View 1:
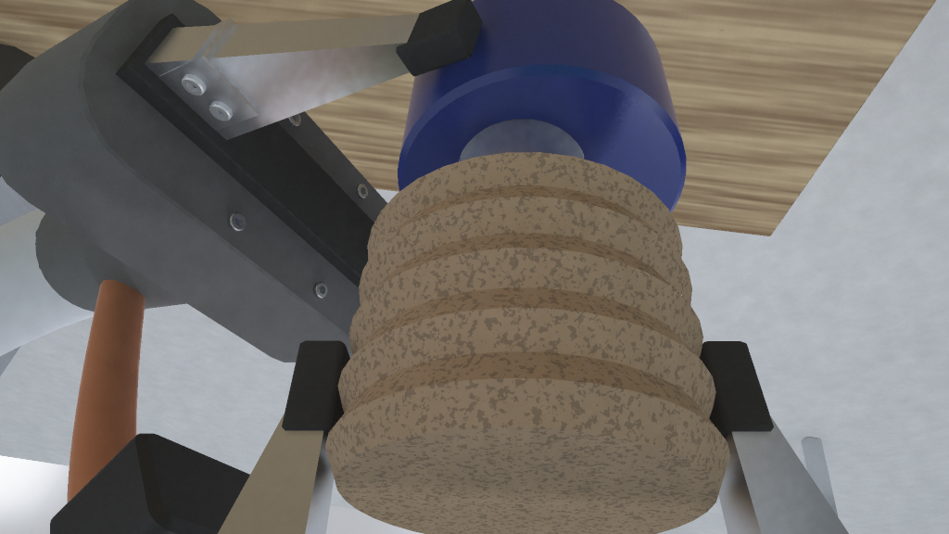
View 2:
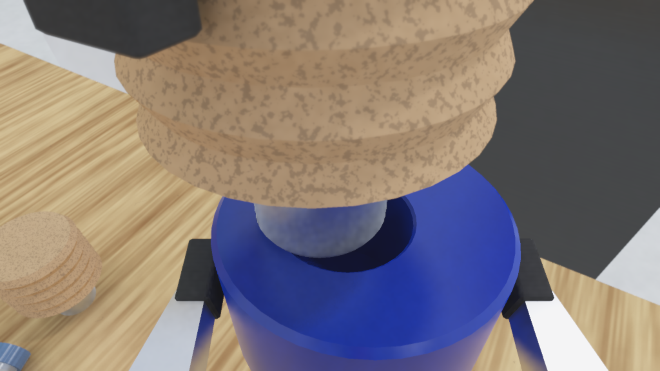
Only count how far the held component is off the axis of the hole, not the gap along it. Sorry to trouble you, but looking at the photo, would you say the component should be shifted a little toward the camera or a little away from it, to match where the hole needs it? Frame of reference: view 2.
toward

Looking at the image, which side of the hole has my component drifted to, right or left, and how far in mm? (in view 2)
Left, 5.2 mm
